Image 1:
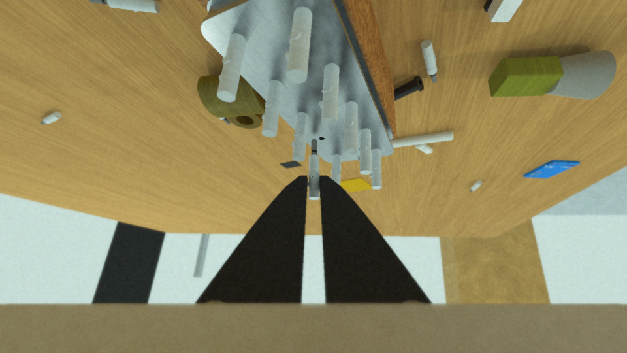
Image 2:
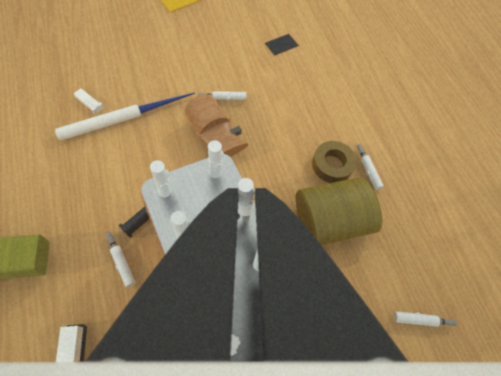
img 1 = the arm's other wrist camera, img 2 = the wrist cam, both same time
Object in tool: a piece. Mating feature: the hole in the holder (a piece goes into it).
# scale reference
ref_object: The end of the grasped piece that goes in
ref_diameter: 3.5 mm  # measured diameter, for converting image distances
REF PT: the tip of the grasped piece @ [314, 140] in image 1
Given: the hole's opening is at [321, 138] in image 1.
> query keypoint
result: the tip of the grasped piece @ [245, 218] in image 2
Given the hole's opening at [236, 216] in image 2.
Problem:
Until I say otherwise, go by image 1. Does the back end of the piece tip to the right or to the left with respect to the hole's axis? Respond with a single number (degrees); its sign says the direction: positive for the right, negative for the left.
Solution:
4
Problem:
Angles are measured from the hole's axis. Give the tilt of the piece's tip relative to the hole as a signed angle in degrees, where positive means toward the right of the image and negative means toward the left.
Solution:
-4°
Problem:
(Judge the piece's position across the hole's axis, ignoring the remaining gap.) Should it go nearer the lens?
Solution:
No
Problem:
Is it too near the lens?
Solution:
Yes
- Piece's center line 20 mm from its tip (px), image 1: [314, 170]
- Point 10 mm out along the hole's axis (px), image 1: [320, 152]
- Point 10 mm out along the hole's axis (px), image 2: [237, 208]
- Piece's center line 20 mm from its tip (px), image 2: [245, 202]
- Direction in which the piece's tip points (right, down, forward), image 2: [0.00, 0.44, 0.90]
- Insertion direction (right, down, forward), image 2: [-0.06, 0.44, 0.90]
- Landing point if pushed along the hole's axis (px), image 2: [245, 220]
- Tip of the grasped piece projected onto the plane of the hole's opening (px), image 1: [314, 136]
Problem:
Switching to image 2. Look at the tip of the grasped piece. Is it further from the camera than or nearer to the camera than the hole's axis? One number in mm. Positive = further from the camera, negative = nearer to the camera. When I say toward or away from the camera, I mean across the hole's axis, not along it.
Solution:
-1.7
